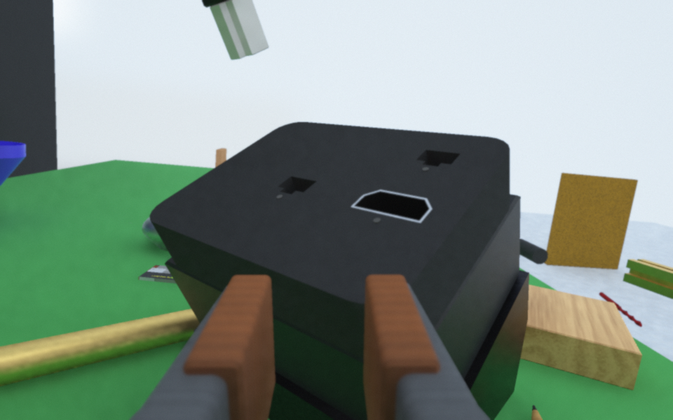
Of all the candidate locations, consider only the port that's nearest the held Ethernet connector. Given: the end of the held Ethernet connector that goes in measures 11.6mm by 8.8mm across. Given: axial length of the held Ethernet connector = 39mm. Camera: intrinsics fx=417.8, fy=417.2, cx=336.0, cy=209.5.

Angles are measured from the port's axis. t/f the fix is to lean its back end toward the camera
true
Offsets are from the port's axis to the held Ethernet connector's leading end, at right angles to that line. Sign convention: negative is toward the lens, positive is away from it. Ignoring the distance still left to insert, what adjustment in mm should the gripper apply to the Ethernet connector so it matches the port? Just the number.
-10.8
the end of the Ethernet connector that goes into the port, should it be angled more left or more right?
left
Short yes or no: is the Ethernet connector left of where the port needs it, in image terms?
Yes
